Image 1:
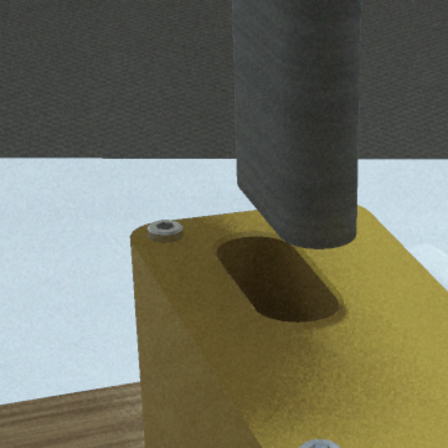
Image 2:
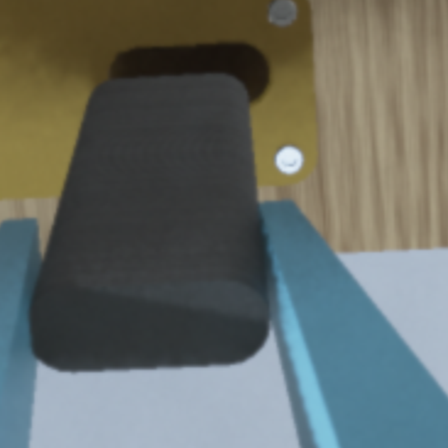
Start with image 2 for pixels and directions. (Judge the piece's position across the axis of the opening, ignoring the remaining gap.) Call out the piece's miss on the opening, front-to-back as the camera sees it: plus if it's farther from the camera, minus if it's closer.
+2.2 mm
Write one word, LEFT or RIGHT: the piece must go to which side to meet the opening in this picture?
RIGHT
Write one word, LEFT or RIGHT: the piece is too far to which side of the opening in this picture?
LEFT
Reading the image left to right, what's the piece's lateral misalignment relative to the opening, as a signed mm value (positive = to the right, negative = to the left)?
-3.4 mm
